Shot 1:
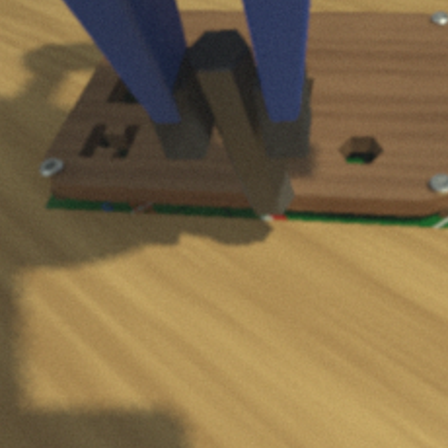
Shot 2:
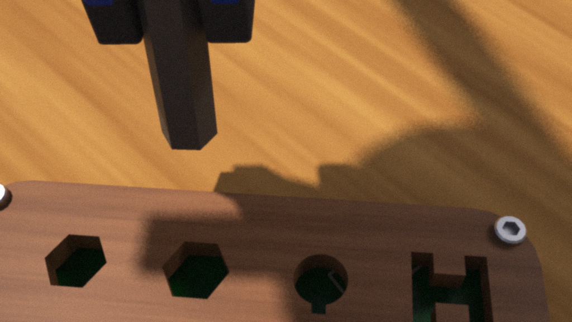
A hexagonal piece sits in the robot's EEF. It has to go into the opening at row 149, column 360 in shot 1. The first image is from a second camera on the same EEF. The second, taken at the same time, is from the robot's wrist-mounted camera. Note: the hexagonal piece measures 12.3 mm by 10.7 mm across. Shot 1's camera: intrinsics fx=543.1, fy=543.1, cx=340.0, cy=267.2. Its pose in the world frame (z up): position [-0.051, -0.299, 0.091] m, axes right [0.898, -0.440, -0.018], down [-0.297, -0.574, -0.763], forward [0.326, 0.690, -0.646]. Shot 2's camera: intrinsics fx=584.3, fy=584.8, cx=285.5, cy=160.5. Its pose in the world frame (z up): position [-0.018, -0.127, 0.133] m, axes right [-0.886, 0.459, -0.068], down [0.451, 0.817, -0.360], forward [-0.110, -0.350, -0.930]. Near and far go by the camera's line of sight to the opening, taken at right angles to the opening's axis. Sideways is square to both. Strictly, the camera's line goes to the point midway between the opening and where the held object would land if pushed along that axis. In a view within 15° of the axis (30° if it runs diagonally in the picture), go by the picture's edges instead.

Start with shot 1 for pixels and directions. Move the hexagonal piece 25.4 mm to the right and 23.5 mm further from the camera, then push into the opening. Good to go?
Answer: No. Swing the hexagonal piece's back end 4° to the right and 8° further from the camera, pivoting on its tip. Twist it 4° clockwise, as seen from its back end. Then make that move, and slide it straight in.
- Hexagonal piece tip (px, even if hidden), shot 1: (271, 198)
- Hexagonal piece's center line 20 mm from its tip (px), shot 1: (252, 146)
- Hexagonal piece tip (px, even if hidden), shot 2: (189, 134)
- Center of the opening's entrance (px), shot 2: (75, 260)
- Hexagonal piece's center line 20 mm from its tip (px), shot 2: (178, 60)
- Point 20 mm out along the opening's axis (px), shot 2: (38, 211)
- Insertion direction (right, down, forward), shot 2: [0.04, 0.58, 0.81]
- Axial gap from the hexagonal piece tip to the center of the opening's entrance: 8.5 mm
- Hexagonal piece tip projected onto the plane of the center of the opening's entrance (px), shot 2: (196, 156)
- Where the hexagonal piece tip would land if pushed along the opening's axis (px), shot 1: (276, 220)
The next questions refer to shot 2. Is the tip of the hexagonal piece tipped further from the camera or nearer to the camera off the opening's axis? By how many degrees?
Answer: Nearer, 6°
